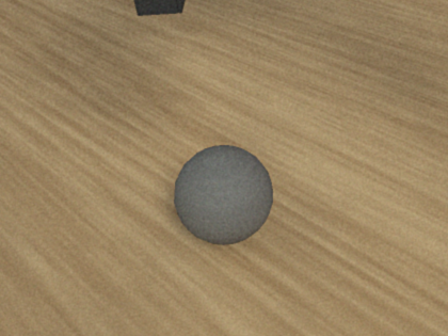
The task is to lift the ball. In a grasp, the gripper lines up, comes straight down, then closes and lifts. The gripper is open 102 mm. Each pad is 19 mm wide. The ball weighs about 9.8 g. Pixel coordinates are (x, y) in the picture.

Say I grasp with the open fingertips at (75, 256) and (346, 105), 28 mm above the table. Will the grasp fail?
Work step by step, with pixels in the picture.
Way in: clear.
The fingers overlap it by 3 mm from their tips.
They meet a corner or a slope.
That's too steep for friction to hold.
Answer: Yes.
